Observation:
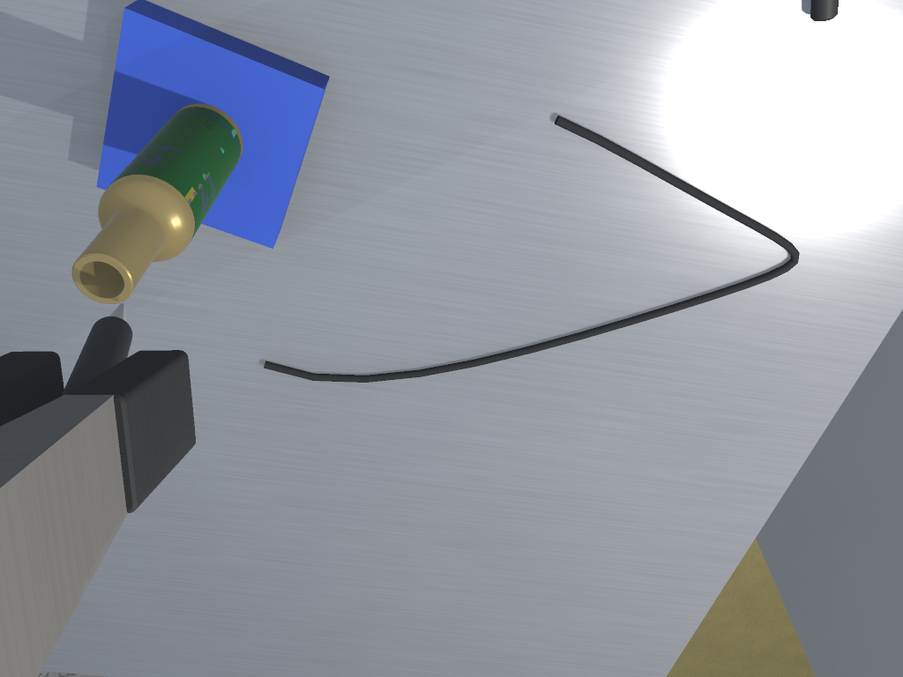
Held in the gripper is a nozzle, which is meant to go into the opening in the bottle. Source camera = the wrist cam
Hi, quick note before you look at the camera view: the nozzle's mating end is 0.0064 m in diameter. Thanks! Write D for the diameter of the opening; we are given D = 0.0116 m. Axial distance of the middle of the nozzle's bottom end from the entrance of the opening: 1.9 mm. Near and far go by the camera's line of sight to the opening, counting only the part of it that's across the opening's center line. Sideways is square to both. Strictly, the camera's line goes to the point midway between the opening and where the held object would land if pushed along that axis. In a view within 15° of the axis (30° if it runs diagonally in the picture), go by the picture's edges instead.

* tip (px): (122, 305)
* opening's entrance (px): (102, 280)
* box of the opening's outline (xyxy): [79, 261, 124, 298]
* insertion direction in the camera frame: [-0.01, -0.58, 0.82]
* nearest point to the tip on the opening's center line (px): (99, 283)
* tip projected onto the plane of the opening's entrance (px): (124, 301)
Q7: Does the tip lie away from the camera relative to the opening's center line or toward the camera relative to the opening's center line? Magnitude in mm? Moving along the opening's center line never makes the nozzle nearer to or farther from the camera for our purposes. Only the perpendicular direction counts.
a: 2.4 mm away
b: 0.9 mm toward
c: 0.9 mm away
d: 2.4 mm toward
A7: a
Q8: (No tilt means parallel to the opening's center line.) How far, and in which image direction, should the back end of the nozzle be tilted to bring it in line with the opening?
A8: 3° to the left
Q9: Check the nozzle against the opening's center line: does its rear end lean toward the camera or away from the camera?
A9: toward
